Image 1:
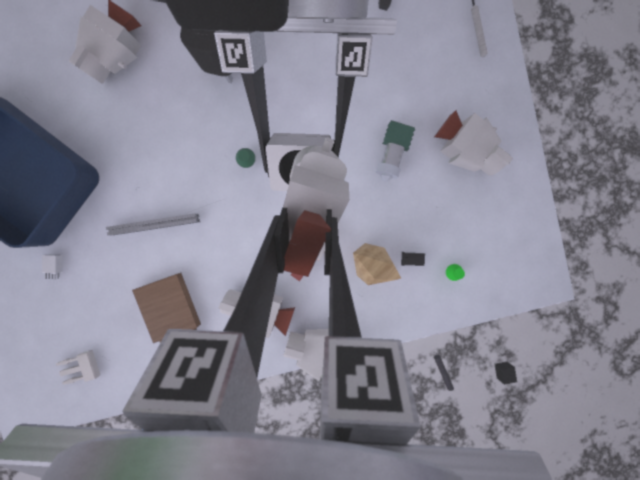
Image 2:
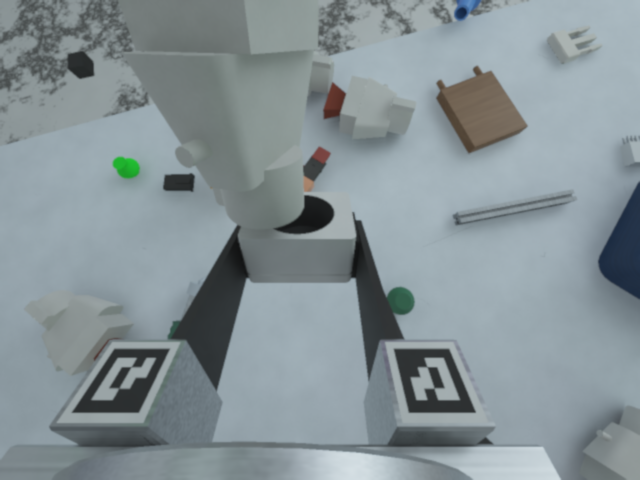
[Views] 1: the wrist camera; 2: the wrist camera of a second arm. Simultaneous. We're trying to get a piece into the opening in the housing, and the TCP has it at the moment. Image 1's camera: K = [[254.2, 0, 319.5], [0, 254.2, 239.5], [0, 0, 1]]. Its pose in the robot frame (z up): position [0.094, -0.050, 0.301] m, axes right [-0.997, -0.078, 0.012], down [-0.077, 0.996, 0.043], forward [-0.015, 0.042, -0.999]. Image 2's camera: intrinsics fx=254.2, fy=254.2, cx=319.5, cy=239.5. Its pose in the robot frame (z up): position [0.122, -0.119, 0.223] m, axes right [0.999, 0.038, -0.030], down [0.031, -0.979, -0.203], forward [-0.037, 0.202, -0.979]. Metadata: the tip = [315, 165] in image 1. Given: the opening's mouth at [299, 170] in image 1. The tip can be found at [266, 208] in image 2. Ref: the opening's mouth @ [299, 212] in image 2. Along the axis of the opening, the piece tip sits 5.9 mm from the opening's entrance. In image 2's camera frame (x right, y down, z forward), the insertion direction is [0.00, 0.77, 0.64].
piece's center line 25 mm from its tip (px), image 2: [256, 137]
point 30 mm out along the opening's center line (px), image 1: [293, 192]
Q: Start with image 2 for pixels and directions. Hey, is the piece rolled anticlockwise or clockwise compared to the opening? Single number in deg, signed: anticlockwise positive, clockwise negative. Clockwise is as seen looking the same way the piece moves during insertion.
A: -17
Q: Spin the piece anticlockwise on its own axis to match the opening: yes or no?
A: yes
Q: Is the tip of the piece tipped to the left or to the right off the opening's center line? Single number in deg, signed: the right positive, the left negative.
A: -1
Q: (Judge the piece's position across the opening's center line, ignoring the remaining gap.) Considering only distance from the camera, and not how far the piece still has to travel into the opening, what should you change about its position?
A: Move it farther from the camera
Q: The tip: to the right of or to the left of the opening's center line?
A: left
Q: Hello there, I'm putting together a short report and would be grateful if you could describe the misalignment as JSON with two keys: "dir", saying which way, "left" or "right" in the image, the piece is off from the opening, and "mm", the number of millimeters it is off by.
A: {"dir": "left", "mm": 12.3}
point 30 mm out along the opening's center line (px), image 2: [294, 134]
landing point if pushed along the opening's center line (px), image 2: [268, 221]
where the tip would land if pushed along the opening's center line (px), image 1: [315, 162]
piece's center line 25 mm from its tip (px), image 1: [312, 185]
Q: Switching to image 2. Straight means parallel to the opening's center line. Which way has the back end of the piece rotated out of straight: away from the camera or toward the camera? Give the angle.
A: Away from the camera, 2°
